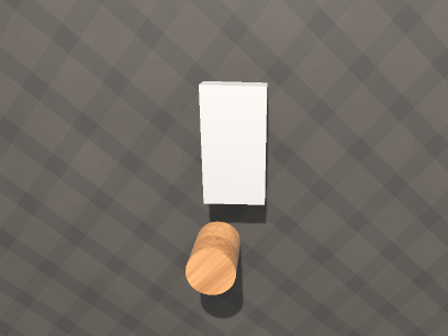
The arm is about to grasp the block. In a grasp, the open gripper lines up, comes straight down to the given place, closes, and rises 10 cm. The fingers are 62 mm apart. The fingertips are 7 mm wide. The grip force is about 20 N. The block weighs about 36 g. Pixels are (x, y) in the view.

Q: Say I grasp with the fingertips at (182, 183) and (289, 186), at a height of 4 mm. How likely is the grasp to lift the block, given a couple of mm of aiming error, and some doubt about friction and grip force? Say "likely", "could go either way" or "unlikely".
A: likely
